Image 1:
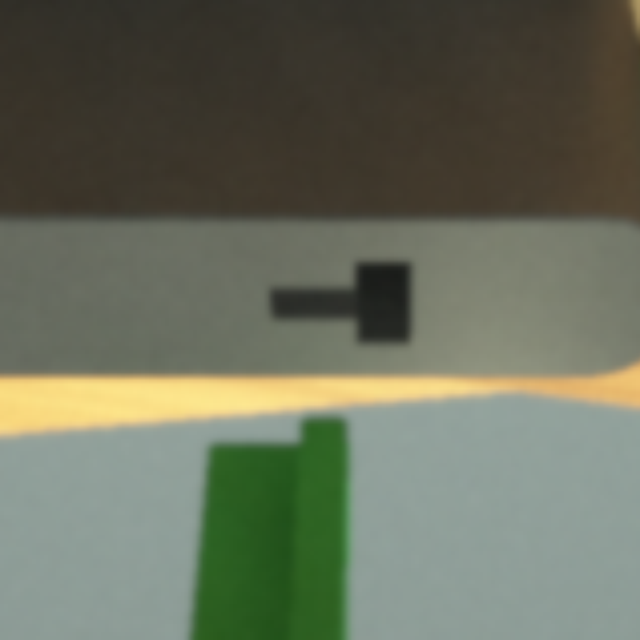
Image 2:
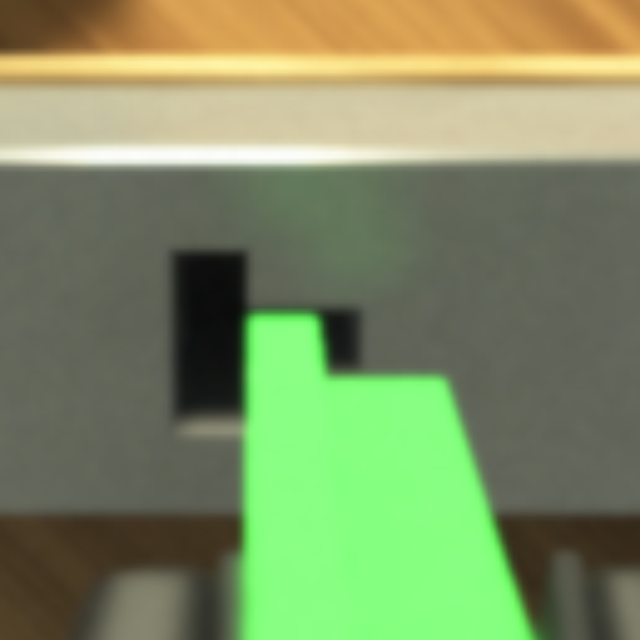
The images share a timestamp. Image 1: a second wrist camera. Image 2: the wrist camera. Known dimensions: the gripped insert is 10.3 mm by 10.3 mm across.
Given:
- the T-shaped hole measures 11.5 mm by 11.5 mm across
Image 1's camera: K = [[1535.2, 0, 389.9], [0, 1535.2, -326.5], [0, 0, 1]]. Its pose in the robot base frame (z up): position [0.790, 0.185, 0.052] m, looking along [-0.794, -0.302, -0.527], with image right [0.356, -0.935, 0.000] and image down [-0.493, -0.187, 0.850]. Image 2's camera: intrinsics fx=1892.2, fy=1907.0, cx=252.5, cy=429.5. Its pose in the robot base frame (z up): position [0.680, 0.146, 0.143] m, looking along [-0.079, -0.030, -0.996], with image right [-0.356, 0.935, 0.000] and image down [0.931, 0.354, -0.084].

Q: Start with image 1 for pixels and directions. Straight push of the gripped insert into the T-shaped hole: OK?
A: No. Move the gripped insert 0.42 cm to the right. Then push it straight in.
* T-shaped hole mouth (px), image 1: (341,303)
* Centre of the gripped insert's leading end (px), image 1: (280,450)
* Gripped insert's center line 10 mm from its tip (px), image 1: (271,594)
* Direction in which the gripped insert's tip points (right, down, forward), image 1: [0.00, -0.58, 0.82]
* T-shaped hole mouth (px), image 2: (266,343)
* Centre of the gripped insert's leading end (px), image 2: (345,408)
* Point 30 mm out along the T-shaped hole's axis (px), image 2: (271,522)
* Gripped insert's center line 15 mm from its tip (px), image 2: (360,505)
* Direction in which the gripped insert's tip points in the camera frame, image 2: [0.00, -0.31, 0.95]
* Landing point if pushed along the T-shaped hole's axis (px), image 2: (336,347)
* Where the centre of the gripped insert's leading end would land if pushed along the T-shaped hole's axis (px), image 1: (289,301)
